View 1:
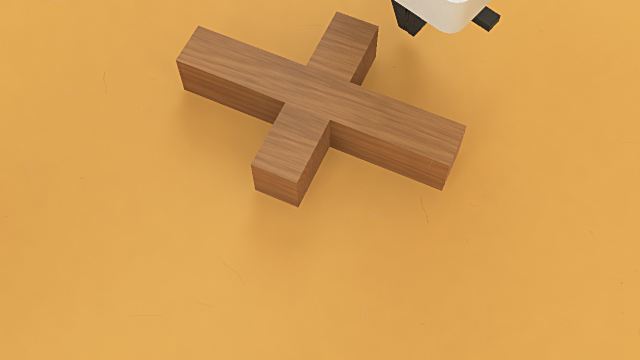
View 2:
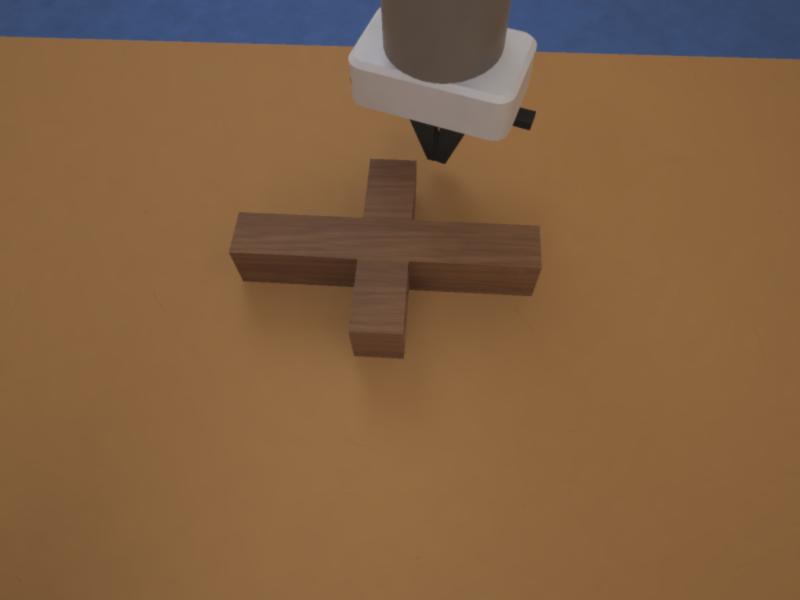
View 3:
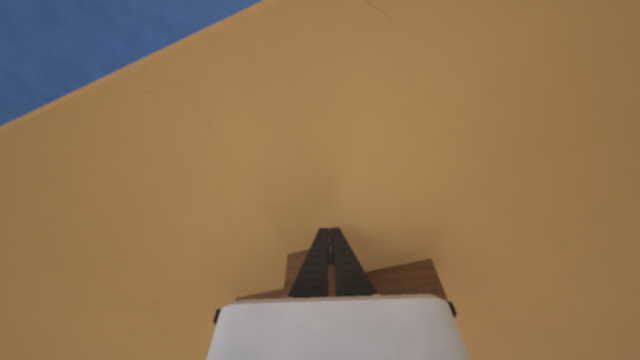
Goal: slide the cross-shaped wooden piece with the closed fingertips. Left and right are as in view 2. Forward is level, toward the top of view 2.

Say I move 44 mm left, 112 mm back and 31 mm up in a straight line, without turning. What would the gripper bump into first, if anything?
The cross-shaped wooden piece
